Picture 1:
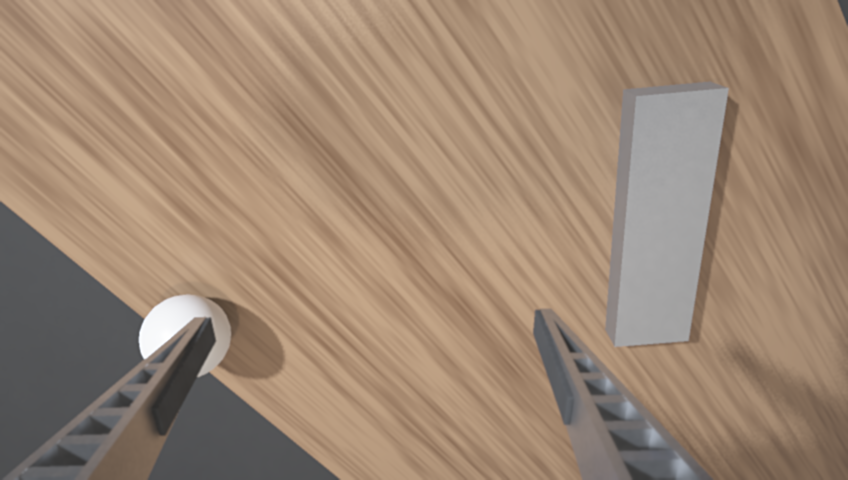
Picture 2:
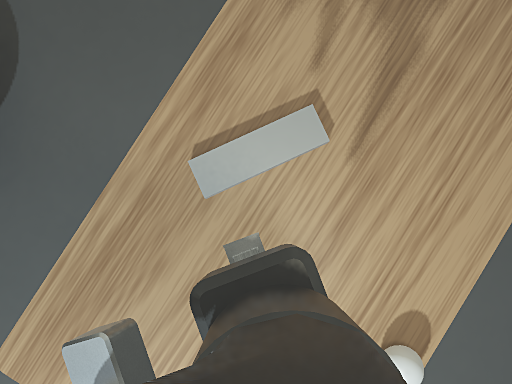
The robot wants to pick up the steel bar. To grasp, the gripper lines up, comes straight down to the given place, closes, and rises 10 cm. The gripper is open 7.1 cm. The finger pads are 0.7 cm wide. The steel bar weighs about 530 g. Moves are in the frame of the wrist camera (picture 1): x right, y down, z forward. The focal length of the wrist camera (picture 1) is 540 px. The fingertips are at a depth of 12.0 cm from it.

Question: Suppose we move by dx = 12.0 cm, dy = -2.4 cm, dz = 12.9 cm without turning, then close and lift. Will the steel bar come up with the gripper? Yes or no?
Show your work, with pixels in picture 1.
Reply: Open fingertips: (583, 230) and (736, 227)
Their height above the table: 1.0 cm
Way in: clear.
The fingers overlap it by 0.5 cm from their tips.
Width at the pads: 3.7 cm
Once gripped, the pads press on it head-on.
Weight: about 530 g
Center of mass: (658, 225), 0.1 cm horizontally from the middle of where it's gripped
The pads can hold that.
Answer: Yes

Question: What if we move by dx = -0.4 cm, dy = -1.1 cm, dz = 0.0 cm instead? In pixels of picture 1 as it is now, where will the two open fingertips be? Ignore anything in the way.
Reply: (198, 277) and (517, 269)

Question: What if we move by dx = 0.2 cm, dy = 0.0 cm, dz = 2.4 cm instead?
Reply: (255, 314) and (521, 308)

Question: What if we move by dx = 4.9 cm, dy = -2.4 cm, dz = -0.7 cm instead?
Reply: (435, 220) and (772, 213)

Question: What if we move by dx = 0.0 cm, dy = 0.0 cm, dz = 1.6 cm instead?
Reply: (238, 318) and (520, 311)
